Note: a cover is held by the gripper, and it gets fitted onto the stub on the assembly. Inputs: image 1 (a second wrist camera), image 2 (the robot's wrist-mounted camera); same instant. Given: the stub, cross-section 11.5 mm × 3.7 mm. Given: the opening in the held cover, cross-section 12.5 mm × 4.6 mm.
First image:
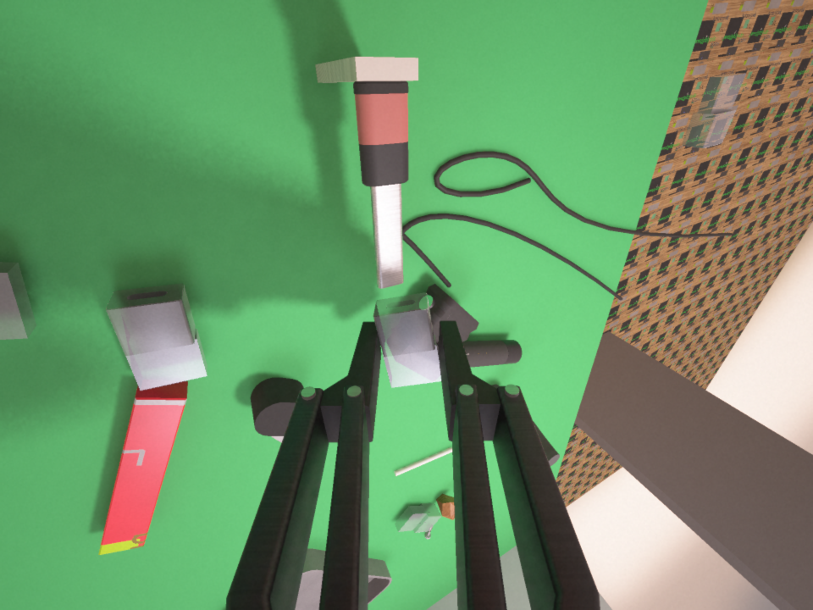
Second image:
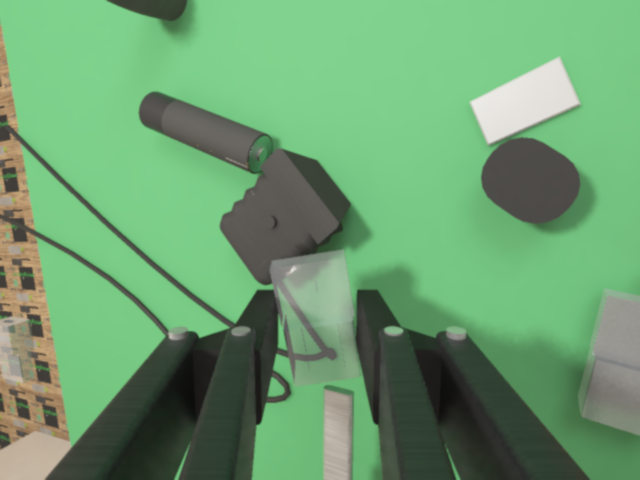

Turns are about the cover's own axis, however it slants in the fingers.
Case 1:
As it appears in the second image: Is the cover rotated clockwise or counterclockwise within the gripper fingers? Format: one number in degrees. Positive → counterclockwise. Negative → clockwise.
0
